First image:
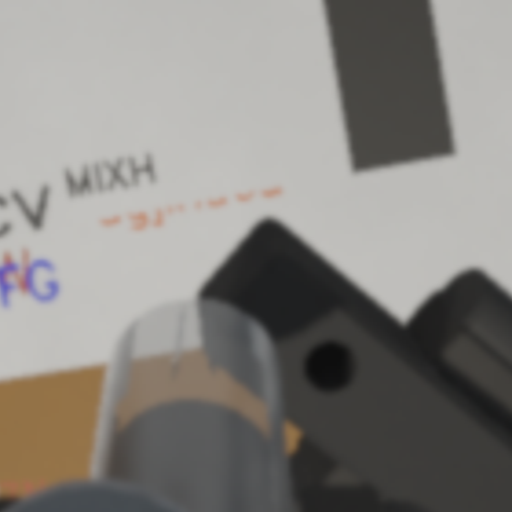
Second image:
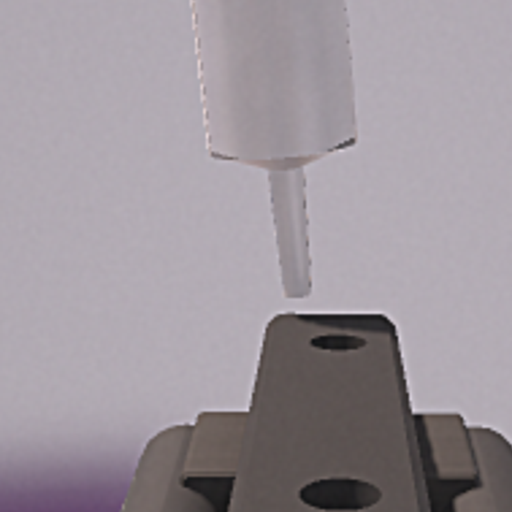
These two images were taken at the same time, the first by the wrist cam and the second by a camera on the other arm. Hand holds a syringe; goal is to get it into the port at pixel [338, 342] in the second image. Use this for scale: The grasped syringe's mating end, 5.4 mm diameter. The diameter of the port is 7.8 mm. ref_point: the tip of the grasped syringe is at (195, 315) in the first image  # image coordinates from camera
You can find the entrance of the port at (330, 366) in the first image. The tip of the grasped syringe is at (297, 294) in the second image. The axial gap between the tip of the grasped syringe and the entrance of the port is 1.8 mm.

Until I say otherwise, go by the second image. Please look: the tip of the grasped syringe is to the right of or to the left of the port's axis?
left
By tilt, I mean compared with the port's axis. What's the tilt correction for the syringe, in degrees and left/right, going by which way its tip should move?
5° left
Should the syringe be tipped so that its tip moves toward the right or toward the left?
Its tip should move toward the left.
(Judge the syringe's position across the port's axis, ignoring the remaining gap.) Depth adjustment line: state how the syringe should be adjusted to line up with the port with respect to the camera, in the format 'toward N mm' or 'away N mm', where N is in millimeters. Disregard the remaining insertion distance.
toward 20.0 mm
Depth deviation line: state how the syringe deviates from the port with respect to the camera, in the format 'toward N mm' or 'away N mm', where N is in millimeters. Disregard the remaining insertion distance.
away 20.0 mm
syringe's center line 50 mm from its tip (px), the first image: (190, 478)
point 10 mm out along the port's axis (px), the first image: (338, 389)
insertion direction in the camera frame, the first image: [-0.02, -0.30, 0.95]
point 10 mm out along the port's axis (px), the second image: (338, 270)
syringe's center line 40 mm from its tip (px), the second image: (271, 24)
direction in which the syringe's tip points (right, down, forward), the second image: [0.08, 0.96, 0.25]
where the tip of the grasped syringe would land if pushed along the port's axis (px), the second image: (297, 305)
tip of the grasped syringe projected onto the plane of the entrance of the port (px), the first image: (195, 312)
